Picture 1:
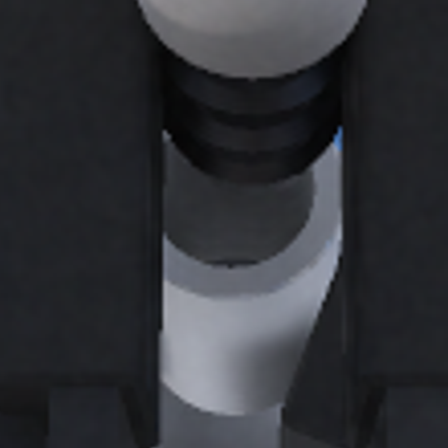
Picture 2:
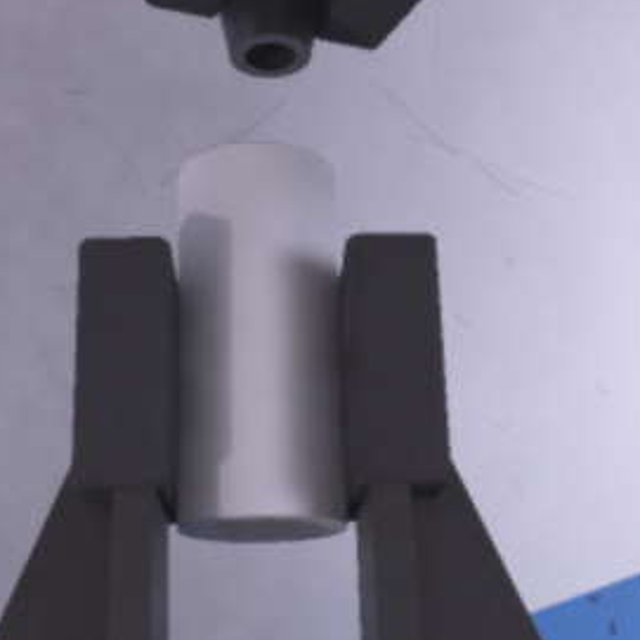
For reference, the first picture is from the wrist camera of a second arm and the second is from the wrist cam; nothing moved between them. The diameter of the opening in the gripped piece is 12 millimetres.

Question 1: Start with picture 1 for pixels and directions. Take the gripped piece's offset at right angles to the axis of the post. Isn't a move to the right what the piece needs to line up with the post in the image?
Yes
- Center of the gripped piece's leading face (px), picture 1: (231, 187)
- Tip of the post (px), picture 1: (252, 130)
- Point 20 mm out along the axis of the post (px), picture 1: (252, 223)
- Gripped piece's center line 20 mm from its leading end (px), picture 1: (233, 267)
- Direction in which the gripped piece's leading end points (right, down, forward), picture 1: [0.00, -0.35, -0.94]
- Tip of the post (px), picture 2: (270, 56)
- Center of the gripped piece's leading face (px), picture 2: (256, 176)
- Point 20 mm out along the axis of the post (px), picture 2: (273, 225)
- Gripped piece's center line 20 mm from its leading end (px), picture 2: (259, 356)
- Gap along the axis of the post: 14.2 mm
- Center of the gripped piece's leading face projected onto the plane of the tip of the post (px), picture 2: (254, 58)
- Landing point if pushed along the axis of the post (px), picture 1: (229, 118)
